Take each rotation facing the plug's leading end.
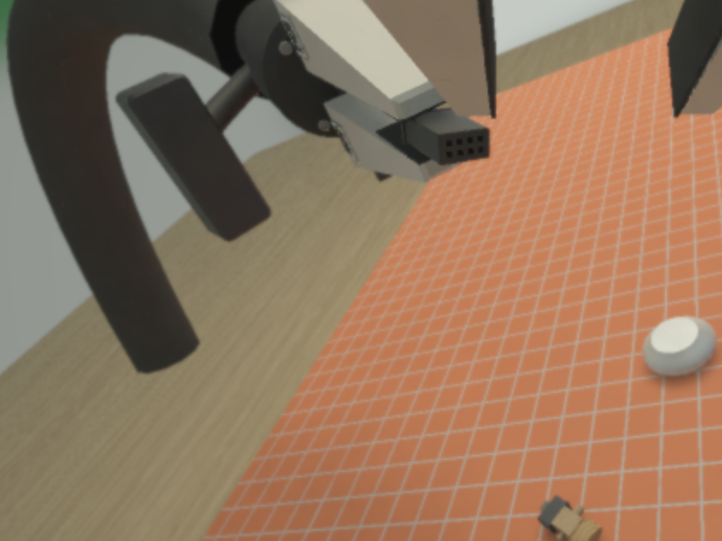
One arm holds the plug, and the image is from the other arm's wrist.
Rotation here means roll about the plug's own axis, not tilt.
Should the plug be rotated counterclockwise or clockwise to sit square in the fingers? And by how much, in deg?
Counterclockwise, 18 degrees

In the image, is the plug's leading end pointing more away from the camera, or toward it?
Toward
